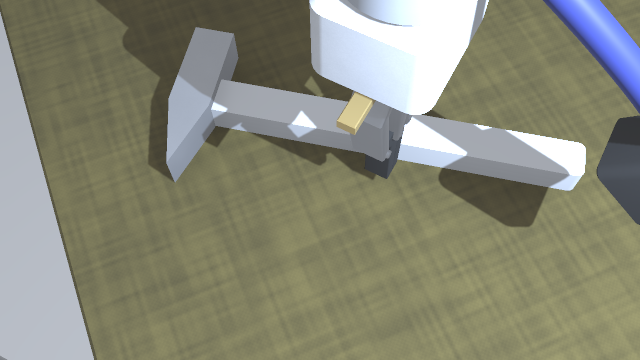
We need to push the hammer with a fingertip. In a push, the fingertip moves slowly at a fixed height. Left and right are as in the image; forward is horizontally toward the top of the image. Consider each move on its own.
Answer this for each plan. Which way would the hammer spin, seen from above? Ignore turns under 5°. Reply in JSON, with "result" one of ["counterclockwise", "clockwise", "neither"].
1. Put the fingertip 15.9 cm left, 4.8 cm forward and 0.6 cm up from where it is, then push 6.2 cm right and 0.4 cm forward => {"result": "neither"}
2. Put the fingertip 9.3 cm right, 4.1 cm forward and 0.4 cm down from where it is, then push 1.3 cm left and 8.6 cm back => {"result": "clockwise"}
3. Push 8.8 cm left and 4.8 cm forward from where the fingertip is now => {"result": "counterclockwise"}
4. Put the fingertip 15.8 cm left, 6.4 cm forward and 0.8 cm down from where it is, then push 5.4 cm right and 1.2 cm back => {"result": "neither"}
